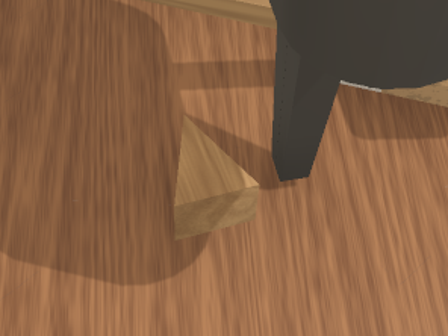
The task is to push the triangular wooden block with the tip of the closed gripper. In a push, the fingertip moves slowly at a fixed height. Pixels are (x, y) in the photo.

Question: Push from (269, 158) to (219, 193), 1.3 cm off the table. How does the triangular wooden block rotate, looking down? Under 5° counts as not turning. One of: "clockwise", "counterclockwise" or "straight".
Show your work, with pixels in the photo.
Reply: In the photo, it goes mostly left.
The center of mass is at (205, 185).
The push's line passes below the center of mass.
Pushing left, below the center of mass, turns it clockwise.
Answer: clockwise
